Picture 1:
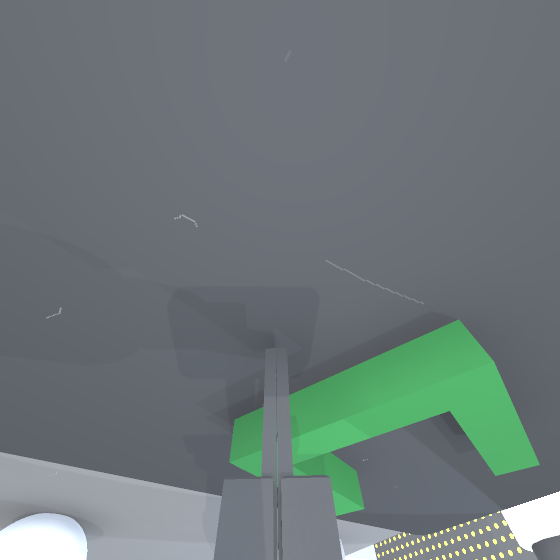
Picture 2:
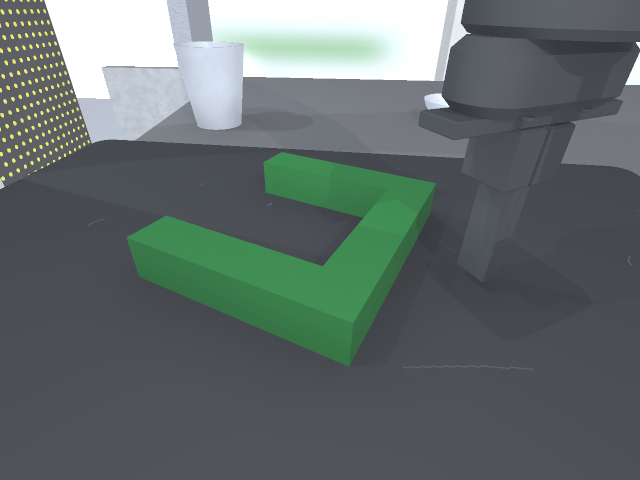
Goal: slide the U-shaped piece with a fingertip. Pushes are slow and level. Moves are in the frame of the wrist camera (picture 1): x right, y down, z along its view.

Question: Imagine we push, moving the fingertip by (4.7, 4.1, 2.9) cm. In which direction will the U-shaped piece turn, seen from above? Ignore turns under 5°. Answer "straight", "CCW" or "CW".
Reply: straight

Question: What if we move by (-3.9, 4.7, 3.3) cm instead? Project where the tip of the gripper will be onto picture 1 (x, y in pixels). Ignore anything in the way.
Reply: (213, 419)

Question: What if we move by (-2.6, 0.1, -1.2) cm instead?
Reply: (218, 368)
